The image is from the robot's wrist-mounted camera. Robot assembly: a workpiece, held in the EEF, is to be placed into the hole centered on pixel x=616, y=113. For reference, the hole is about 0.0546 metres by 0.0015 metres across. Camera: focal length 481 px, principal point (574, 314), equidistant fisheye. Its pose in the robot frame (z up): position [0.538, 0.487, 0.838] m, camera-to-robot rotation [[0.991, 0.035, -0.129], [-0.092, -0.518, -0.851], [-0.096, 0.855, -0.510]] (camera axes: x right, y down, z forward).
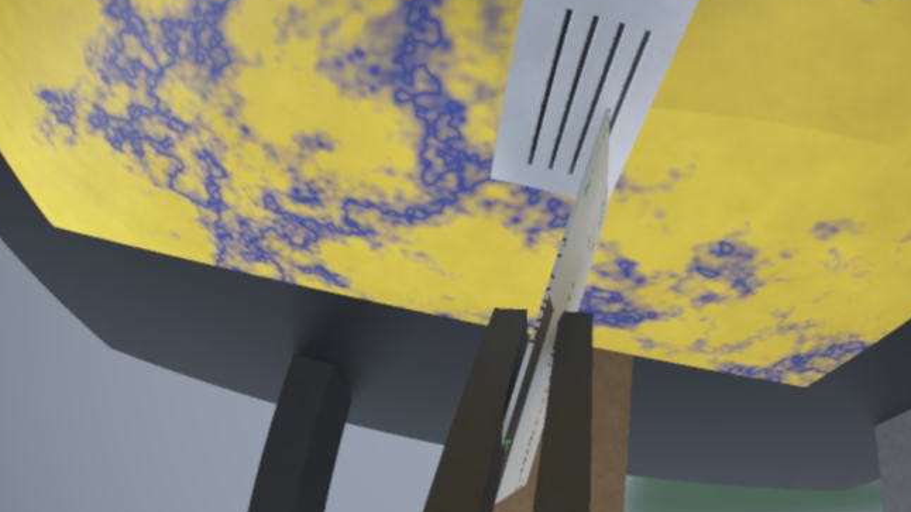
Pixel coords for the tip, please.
(606, 170)

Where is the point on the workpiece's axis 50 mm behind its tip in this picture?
(551, 348)

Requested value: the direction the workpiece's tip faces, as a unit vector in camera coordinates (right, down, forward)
[0.28, -0.93, 0.23]

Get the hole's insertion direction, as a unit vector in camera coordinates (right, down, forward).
[0.10, -0.85, 0.51]

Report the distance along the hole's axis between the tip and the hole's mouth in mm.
15.5 mm

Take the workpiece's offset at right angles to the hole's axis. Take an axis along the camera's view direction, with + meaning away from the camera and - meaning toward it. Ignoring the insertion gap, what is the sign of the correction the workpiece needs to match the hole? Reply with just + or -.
-

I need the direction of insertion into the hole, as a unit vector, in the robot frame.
[0.00, 0.00, -1.00]

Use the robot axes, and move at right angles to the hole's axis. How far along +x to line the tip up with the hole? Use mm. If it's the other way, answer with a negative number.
2.2

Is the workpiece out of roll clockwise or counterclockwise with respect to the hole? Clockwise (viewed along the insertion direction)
counterclockwise

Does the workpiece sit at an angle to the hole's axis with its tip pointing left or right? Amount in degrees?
right, 11°

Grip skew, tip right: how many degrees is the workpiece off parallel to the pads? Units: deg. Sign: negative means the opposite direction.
13

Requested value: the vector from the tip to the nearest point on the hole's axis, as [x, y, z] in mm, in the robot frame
[2.2, 7.9, 0.0]

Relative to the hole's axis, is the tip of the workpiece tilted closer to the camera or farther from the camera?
closer

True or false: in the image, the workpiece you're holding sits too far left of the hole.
True

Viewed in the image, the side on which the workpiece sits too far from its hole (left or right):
Left
